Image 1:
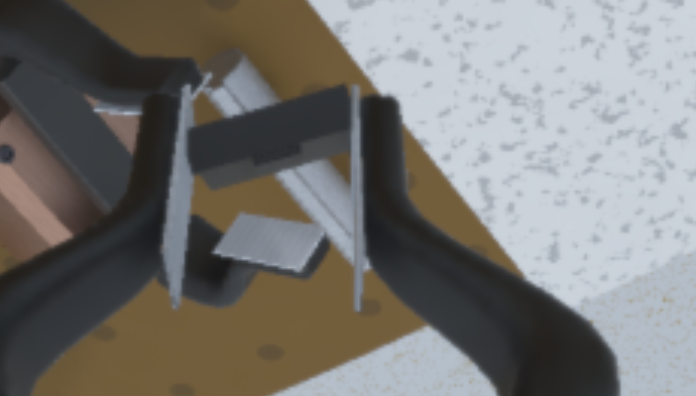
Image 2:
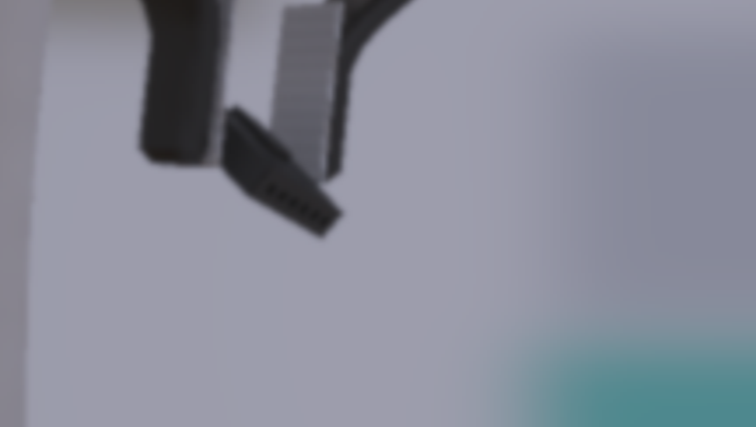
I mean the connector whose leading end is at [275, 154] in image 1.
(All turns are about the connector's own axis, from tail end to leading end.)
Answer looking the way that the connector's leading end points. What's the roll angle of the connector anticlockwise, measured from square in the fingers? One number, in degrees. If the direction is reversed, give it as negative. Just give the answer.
17

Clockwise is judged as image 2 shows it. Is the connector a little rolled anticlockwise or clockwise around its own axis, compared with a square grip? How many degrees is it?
Clockwise, 17°

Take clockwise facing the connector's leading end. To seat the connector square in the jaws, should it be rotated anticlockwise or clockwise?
Anticlockwise

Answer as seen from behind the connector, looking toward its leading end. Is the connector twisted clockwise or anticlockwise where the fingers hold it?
Anticlockwise
